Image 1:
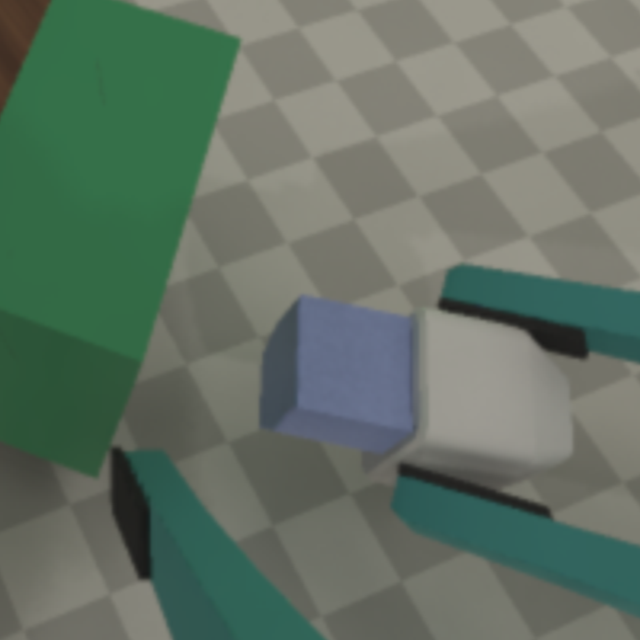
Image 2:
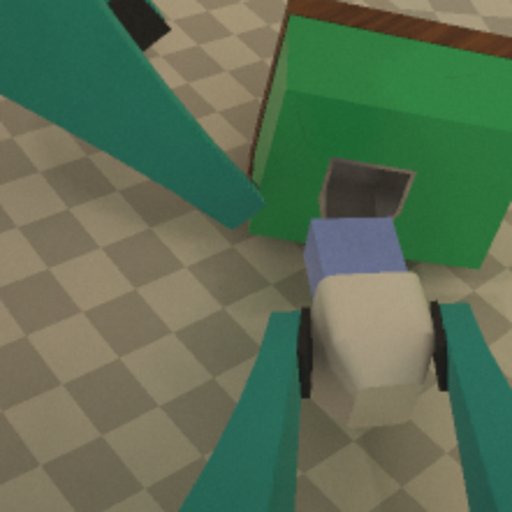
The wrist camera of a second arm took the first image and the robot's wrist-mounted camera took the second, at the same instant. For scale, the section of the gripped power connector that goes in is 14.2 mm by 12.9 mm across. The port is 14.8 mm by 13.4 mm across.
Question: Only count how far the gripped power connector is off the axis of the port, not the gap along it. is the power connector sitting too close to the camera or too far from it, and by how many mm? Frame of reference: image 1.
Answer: too close to the camera, 4.0 mm
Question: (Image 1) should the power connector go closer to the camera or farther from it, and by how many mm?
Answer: farther from the camera, 4.0 mm
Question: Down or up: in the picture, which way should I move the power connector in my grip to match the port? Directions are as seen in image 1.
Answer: up
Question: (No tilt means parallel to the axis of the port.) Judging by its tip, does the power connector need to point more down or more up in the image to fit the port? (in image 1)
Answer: up
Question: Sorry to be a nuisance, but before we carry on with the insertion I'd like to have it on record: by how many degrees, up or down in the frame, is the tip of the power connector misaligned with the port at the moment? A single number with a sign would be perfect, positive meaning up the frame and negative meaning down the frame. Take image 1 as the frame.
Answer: -8°
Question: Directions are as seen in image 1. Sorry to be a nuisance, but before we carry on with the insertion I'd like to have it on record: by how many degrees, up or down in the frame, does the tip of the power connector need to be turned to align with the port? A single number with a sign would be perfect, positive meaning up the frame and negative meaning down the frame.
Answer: +8°
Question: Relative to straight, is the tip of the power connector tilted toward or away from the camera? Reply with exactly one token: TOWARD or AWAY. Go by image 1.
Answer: TOWARD
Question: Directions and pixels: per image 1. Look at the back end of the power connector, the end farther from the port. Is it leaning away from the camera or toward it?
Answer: Away
